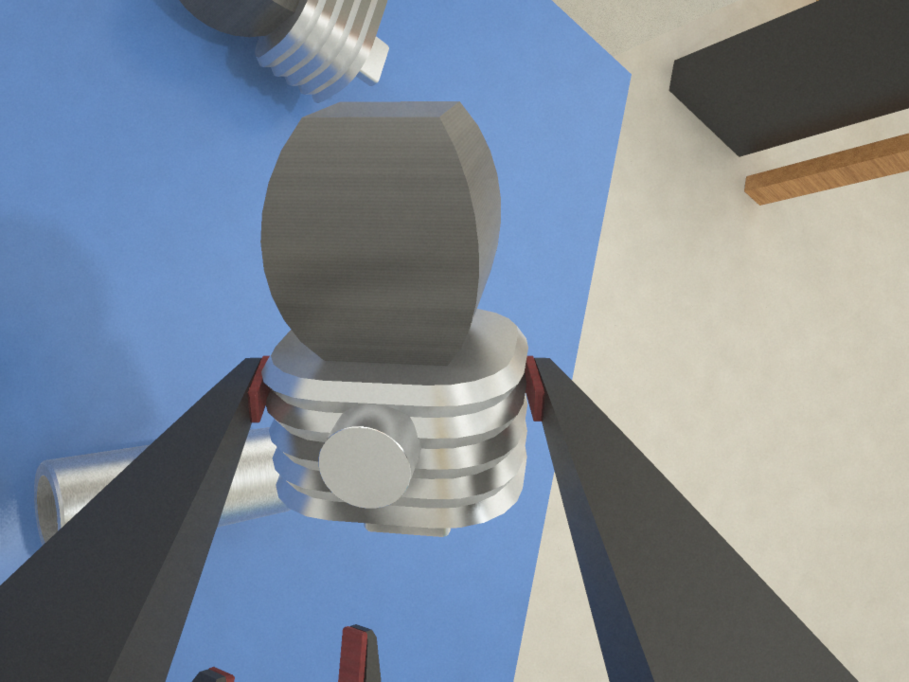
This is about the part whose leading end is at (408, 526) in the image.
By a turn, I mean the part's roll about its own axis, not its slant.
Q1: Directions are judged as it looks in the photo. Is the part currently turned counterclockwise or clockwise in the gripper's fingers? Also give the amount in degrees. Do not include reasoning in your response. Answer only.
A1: 11° clockwise
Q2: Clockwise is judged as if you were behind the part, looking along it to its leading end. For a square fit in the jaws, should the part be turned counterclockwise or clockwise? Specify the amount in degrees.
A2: 11° counterclockwise
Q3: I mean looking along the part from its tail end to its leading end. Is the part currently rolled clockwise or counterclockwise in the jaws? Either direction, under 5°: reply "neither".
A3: clockwise
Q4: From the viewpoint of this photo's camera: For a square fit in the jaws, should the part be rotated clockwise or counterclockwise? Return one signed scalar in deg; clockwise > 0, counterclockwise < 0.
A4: -11
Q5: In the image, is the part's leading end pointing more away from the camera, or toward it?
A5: away
